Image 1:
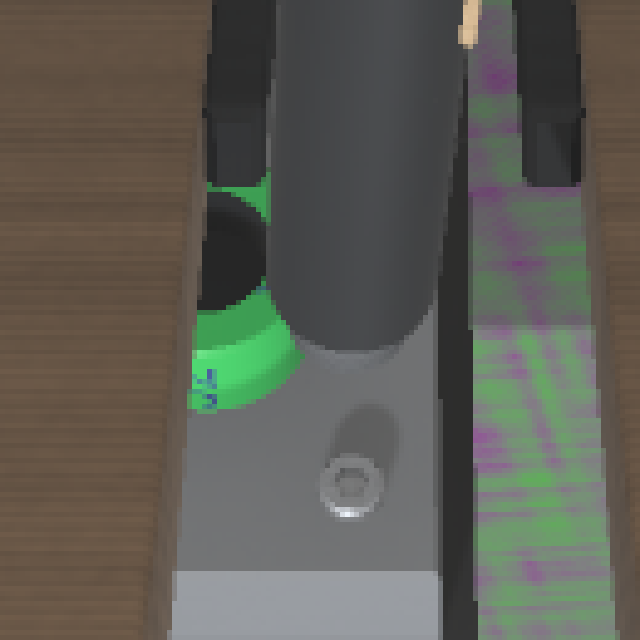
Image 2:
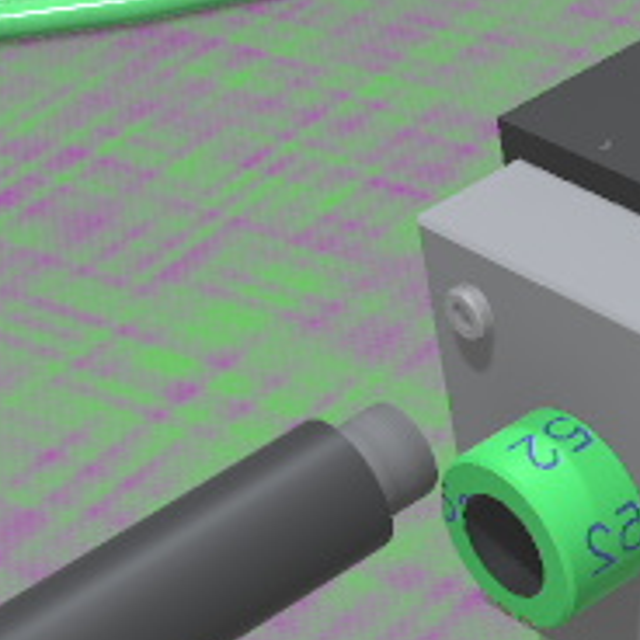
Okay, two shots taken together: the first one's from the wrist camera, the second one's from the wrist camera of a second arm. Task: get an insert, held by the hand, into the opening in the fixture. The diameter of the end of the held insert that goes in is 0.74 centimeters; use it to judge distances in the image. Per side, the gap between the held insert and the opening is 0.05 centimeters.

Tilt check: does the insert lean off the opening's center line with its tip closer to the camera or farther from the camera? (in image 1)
Closer
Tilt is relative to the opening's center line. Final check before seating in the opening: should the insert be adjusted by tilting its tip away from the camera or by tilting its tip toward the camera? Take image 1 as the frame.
It should be adjusted by tilting its tip 3° away from the camera.
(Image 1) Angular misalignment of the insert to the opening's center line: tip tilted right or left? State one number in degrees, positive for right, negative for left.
-3
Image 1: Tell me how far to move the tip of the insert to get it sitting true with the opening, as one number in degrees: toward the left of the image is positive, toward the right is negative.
-3°
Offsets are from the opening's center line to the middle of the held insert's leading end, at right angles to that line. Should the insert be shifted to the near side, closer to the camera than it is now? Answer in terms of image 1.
No
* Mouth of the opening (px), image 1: (205, 250)
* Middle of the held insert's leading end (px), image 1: (348, 321)
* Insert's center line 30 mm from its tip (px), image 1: (371, 39)
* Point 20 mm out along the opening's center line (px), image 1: (188, 85)
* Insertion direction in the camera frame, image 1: [0.00, 0.65, 0.76]
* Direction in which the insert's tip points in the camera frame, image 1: [-0.05, 0.69, 0.72]
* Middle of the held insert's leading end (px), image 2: (406, 445)
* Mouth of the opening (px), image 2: (503, 545)
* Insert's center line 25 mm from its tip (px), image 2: (122, 621)
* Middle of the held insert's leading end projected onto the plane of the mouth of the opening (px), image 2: (410, 443)
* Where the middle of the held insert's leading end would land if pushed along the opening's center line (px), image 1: (348, 324)
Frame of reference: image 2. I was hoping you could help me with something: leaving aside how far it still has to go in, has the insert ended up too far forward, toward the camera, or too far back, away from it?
back
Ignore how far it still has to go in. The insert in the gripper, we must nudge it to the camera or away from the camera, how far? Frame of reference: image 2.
To the camera, 3.5 mm.
